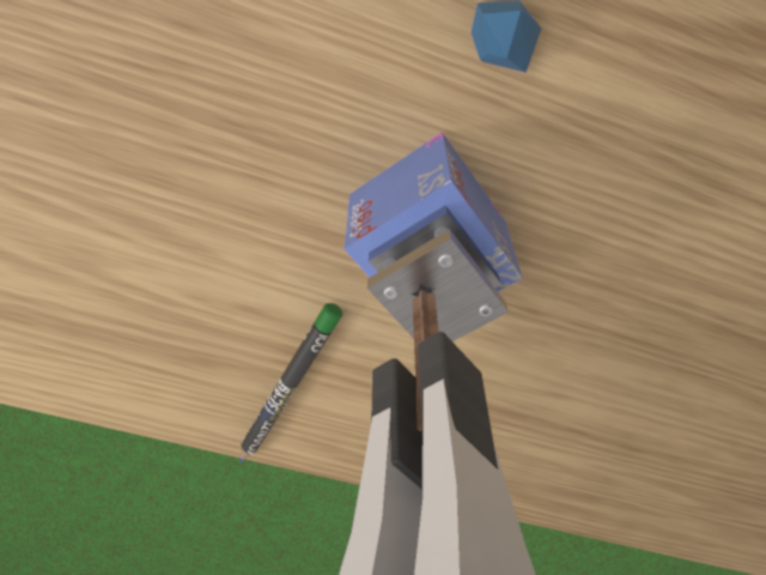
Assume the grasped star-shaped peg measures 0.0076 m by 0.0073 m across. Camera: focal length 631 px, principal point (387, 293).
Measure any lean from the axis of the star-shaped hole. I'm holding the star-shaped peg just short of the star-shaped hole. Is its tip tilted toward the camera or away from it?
Away from the camera.

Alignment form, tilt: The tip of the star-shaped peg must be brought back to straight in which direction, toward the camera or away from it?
The tip must be brought back 3° toward the camera.

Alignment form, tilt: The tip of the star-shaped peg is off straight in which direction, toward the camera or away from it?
The tip is off straight by 3° away from the camera.
